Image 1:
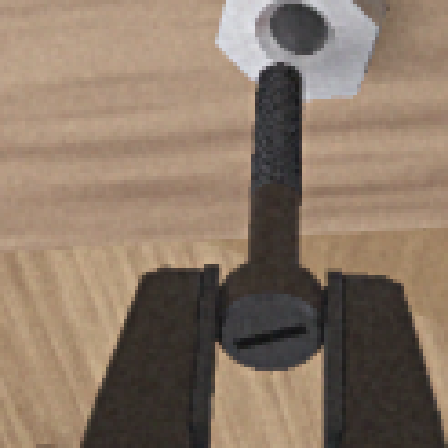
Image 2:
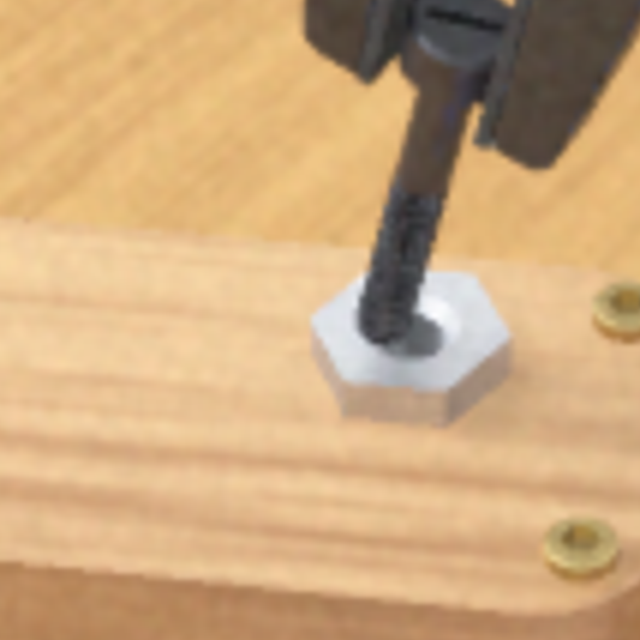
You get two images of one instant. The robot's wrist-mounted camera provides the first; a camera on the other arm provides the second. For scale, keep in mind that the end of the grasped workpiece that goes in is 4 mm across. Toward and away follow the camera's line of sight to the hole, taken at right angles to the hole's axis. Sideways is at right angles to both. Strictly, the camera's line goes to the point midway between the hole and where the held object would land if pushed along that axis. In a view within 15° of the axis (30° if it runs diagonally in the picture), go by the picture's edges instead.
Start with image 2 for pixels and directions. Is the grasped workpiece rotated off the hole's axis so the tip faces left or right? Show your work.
Tip at (381, 325)
20 mm back along its center line: (437, 125)
If it were straight, that would be at (371, 93)
The difference has a component of 64.8 px right
At about 15.23 px/mm, that's 64.8 / 15.23 = 4.3 mm
Its tail end leans asin(4.3 / 20) = 12° that way, so its tip points left
So: Left
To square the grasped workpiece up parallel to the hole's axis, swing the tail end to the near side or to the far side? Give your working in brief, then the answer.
If it were straight, the grasped workpiece would be seen about 49° from end-on
It's seen about 42° from end-on
Its tail end leans 49 - 42 = 7° to the near side, so its tip points to the far side
So: Far side
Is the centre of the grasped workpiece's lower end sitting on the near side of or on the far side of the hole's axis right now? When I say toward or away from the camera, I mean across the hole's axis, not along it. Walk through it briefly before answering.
Image 2: tip at (381, 325), hole at (410, 327)
Image 1: tip at (280, 81), hole at (295, 35)
Let g be the gap along the axis, d the offset away from image 2's camera, and s the offset to the right in image 2
s ≈ -2.0 mm
In image 2 it looks 0.2 mm out along the axis: 0.76 g + 0.65 d = 0.2
In image 1 it looks 3.8 mm out along the axis: 0.6 g - 0.52 d - 0.61 s = 3.8
Solving: g = 2.3 mm, d = -2.3 mm
So: Near side
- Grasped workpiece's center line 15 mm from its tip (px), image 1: (275, 200)
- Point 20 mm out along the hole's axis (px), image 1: (221, 183)
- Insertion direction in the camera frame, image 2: [0.03, 0.70, 0.71]
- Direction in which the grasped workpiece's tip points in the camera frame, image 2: [-0.18, 0.59, 0.79]
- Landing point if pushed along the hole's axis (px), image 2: (382, 350)
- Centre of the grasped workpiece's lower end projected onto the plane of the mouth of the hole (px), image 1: (287, 65)
